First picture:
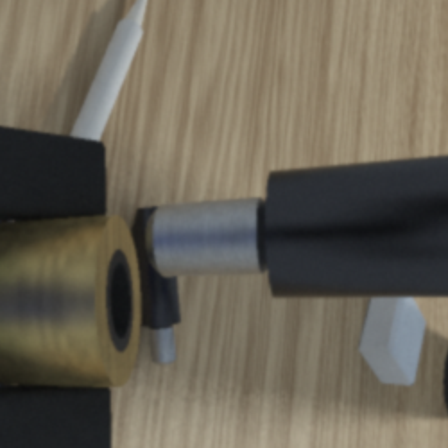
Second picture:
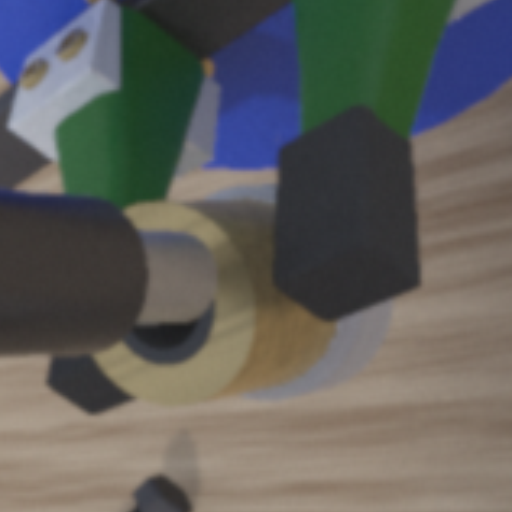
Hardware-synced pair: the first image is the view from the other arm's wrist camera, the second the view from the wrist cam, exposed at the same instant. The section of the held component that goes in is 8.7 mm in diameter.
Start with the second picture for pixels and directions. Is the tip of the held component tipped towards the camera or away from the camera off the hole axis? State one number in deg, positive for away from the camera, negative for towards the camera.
-2.2
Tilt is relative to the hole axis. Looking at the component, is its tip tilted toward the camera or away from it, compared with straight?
toward
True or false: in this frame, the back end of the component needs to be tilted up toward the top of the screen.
False
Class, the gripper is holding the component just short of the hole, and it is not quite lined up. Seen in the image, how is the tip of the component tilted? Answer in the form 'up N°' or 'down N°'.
down 4.9°
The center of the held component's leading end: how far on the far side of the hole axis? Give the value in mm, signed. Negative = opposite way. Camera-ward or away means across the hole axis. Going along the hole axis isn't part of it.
-6.8
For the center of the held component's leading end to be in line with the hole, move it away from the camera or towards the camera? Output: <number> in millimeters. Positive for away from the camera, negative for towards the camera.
6.8
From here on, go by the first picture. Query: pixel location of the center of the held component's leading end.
(153, 241)
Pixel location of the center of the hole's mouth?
(120, 300)
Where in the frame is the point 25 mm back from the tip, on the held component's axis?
(382, 229)
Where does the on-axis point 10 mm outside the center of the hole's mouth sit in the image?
(202, 299)
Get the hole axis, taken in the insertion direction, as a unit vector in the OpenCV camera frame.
[-0.95, 0.03, 0.31]
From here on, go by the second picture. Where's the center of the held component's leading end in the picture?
(186, 277)
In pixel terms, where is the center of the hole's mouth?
(159, 304)
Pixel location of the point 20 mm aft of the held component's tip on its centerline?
(33, 273)
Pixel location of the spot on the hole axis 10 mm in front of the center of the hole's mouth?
(94, 312)
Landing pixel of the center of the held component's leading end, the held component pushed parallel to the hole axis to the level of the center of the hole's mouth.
(214, 274)
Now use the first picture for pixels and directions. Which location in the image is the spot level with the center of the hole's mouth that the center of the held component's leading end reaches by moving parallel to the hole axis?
(118, 242)
